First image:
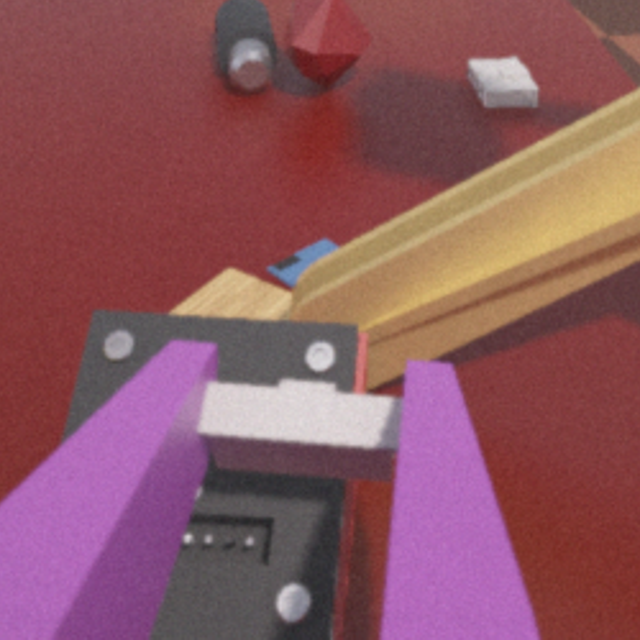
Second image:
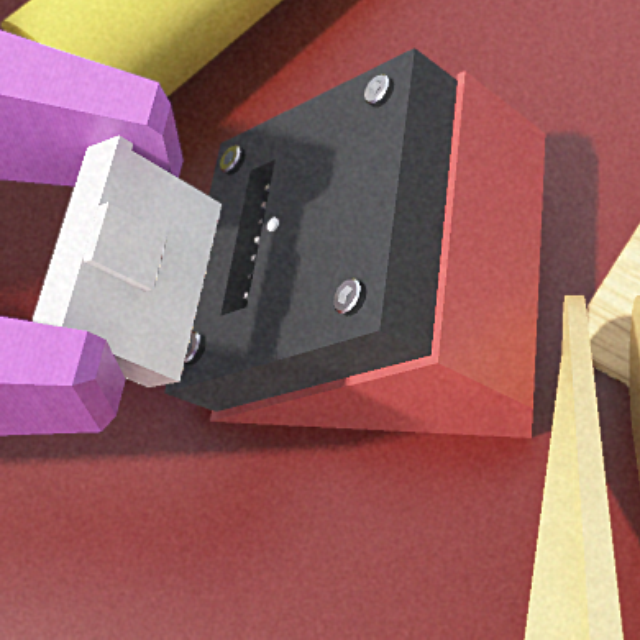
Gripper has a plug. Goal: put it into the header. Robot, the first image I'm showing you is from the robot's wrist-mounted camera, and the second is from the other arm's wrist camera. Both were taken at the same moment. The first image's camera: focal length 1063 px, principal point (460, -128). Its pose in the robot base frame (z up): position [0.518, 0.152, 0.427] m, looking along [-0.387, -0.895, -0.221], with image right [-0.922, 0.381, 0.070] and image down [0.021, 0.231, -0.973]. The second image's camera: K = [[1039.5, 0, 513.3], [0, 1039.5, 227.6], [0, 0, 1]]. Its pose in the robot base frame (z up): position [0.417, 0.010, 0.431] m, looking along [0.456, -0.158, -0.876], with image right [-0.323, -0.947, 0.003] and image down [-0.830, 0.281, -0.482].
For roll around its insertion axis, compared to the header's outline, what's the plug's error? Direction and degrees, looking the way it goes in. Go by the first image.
Clockwise 2°

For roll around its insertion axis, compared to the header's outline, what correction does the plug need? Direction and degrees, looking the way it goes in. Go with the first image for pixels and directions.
Counterclockwise 2°

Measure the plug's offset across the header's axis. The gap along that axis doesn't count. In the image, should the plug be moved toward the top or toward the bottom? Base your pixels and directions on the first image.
Bottom

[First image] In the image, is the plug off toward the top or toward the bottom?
Top

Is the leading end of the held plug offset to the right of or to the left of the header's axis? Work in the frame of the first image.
Right

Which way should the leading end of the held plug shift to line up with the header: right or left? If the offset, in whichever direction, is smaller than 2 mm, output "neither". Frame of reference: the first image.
Left

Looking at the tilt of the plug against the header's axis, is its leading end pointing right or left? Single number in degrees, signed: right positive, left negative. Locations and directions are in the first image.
0

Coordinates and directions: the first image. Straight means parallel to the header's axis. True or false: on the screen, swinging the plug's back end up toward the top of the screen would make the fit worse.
True

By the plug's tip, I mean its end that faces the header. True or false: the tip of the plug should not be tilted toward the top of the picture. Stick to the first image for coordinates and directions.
False
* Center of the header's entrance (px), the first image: (186, 536)
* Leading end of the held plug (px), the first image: (307, 454)
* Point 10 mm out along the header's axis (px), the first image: (175, 526)
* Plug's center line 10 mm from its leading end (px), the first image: (304, 431)
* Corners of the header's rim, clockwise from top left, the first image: (105, 509), (274, 517), (268, 565), (95, 556)
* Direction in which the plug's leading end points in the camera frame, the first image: [-0.06, 0.69, 0.72]
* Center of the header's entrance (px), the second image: (248, 235)
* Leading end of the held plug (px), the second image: (188, 293)
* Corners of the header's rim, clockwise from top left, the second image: (250, 170), (275, 159), (246, 307), (220, 316)
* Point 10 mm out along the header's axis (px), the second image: (191, 206)
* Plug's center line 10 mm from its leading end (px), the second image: (122, 261)
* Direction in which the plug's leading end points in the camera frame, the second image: [0.55, 0.43, 0.72]
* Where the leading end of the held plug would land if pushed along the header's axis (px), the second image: (270, 329)
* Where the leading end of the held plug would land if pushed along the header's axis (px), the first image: (312, 471)

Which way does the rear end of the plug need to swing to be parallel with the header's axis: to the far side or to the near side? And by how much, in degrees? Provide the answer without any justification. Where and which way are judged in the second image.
4 degrees to the far side

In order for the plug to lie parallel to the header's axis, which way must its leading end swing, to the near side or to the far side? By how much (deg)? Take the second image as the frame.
4 degrees to the near side
